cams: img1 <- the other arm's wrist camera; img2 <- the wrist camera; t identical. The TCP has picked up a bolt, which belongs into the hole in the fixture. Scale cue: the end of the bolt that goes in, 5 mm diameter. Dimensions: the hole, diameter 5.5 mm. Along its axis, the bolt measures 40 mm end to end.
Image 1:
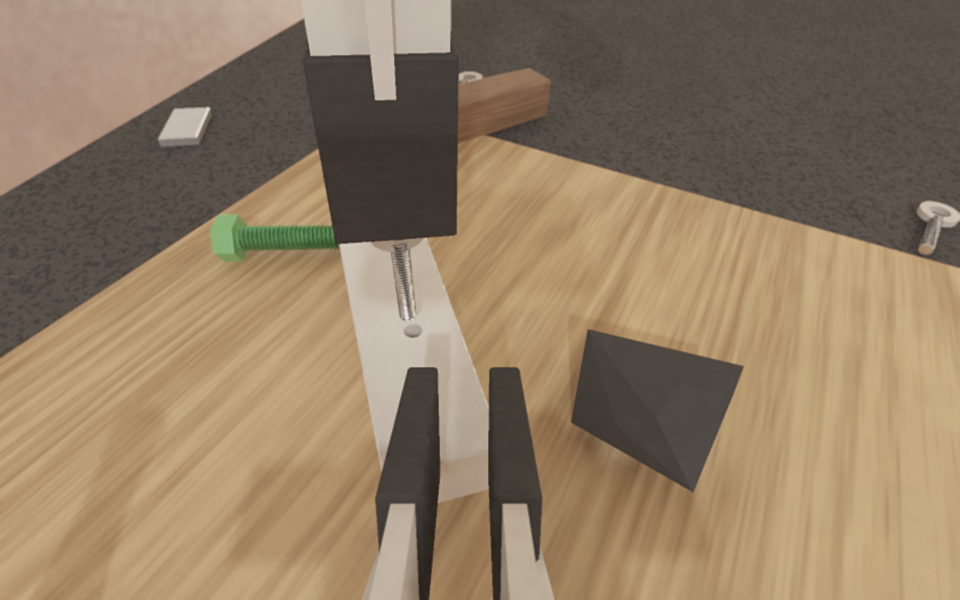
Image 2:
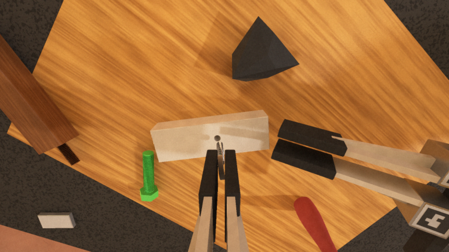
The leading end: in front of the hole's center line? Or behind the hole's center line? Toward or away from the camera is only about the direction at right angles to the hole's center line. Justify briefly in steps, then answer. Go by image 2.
Image 2: leading end at [219, 144], hole at [217, 138]
Image 1: leading end at [407, 315], hole at [413, 330]
Let g be the gap along the axis, d the offset away from image 2's camera, and s the offset to the right in image 2
s ≈ 2.0 mm
In image 2 it looks 4.5 mm out along the axis: 0.41 g + 0.91 d - 0.01 s = 4.5
In image 1 it looks 4.4 mm out along the axis: 0.67 g - 0.74 s = 4.4
Solving: g = 8.8 mm, d = 1.0 mm
Answer: Behind
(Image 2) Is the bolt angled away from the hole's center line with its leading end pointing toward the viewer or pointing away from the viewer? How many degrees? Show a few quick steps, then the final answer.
If it were straight, the bolt would be seen about 26° from end-on
It's seen about 27° from end-on
Its tail end leans 27 - 26 = 1° away from the viewer, so its leading end points toward the viewer
Answer: Toward, 1°
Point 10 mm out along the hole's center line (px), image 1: [410, 306]
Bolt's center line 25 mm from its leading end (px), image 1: [399, 246]
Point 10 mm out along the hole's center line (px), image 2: [217, 143]
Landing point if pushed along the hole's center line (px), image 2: [219, 139]
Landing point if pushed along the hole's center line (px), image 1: [409, 336]
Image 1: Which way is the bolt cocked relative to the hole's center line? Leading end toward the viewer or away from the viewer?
Away
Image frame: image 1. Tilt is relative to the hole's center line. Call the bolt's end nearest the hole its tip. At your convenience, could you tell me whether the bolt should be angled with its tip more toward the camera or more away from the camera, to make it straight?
Toward
